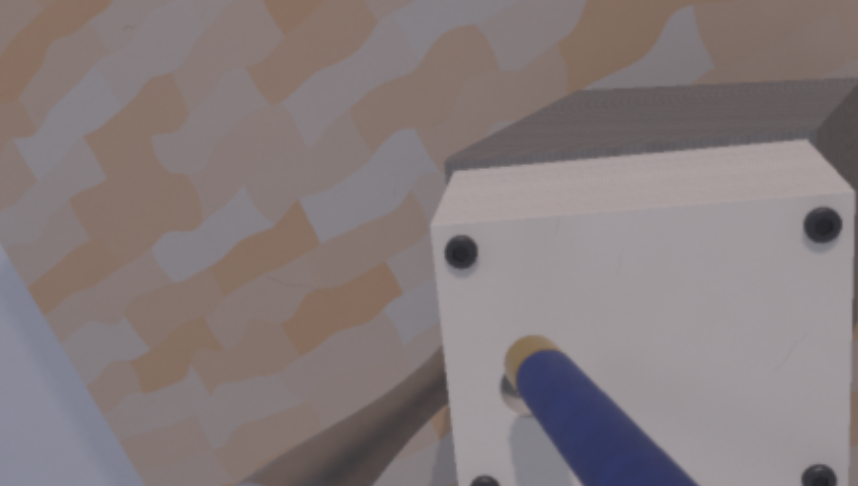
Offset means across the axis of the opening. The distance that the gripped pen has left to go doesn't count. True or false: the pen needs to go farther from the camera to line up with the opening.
True

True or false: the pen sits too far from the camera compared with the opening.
False

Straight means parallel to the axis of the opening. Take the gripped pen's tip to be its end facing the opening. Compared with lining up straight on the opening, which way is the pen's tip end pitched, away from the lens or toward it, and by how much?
Away from the lens, 10.7°

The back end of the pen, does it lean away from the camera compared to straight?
No

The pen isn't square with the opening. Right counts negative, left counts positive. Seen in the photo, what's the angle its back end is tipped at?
-11.0°
